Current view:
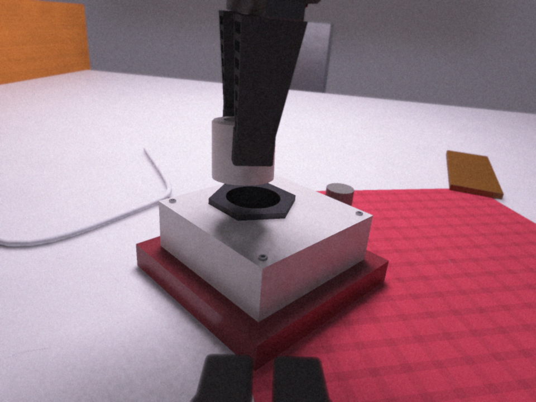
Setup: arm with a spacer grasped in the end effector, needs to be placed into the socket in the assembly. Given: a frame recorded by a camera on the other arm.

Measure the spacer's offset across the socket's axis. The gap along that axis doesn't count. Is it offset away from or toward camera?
Toward
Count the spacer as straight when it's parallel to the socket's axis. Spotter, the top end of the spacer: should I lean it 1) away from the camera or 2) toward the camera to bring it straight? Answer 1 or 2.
2
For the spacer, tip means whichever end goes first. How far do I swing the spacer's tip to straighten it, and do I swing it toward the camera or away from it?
6.3°, away from the camera
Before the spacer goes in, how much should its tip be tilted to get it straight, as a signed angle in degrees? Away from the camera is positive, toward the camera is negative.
+6.3°
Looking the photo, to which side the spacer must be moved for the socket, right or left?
Right
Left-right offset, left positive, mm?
6.0 mm
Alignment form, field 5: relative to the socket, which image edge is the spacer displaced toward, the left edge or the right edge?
Left edge
